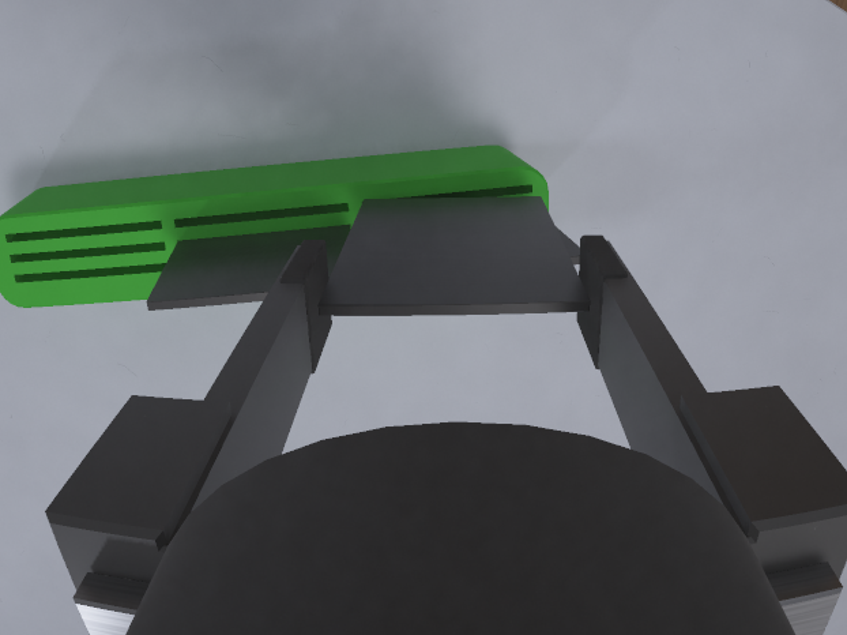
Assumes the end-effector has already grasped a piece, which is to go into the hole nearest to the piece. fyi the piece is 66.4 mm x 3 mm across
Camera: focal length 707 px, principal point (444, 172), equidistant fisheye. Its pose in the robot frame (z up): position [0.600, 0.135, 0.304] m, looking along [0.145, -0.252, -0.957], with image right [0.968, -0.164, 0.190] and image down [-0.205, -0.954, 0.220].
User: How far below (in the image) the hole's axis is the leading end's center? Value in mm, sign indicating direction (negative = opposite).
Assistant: 0
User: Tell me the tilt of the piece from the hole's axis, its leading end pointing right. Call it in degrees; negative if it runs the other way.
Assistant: 11
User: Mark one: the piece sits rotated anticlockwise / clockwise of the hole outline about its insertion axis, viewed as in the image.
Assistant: clockwise
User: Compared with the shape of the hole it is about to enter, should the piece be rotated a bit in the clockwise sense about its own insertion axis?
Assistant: No
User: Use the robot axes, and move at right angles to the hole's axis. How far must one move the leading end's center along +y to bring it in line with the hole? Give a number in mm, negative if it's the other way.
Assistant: 0
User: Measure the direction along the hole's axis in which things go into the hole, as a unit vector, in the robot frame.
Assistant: [0.00, 0.00, -1.00]
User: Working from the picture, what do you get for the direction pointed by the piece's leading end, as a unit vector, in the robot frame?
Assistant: [0.19, -0.03, -0.98]
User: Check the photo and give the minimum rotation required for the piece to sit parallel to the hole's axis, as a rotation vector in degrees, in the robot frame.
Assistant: [2, 11, 0]
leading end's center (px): (452, 201)
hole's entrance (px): (449, 197)
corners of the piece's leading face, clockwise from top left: (364, 198), (540, 196), (540, 203), (364, 206)
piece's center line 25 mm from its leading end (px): (452, 221)
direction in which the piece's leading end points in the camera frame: [0.01, -0.23, 0.97]
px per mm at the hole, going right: 2.6
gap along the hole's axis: 7 mm
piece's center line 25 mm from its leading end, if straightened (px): (467, 220)
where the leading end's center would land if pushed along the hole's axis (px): (449, 196)
